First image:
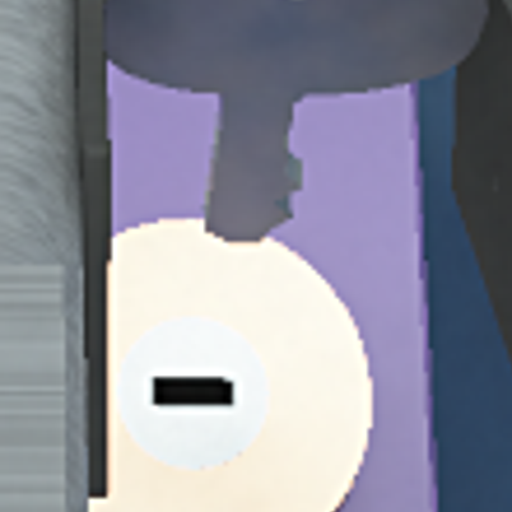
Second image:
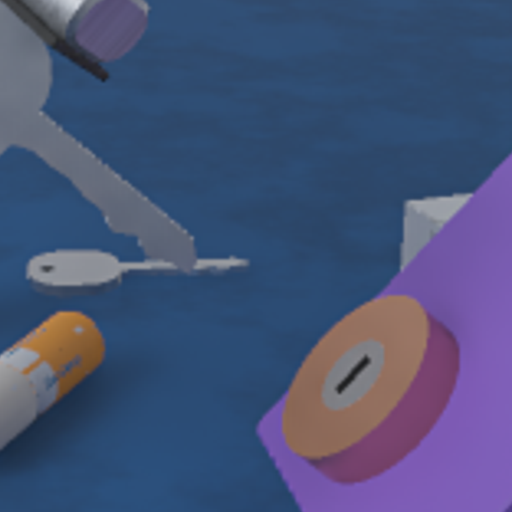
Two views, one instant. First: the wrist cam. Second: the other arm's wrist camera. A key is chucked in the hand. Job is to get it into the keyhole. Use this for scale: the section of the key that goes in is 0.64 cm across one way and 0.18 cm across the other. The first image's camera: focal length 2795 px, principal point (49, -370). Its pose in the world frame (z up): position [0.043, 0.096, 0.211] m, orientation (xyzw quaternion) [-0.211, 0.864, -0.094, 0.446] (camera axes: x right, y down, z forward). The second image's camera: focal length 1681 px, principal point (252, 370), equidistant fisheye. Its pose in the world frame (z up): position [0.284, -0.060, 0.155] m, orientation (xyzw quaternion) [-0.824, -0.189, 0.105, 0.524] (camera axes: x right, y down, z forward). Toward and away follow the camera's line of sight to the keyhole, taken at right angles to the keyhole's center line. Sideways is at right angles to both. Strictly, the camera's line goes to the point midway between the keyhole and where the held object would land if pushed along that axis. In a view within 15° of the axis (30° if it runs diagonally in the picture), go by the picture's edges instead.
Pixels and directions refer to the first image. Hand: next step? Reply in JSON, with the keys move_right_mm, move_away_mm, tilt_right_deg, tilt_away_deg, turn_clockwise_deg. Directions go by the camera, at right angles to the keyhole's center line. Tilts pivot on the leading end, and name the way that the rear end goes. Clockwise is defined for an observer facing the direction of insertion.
{"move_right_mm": -1.8, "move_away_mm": -3.3, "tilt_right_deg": 0, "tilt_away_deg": 0, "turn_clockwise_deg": 1}
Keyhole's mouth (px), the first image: (192, 392)
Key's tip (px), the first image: (246, 232)
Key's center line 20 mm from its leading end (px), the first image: (264, 137)
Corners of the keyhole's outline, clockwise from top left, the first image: (150, 377), (235, 378), (235, 407), (150, 406)
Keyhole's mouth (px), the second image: (353, 374)
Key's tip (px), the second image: (191, 266)
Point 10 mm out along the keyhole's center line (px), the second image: (307, 337)
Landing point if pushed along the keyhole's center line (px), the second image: (348, 394)
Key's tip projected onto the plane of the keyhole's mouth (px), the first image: (222, 357)
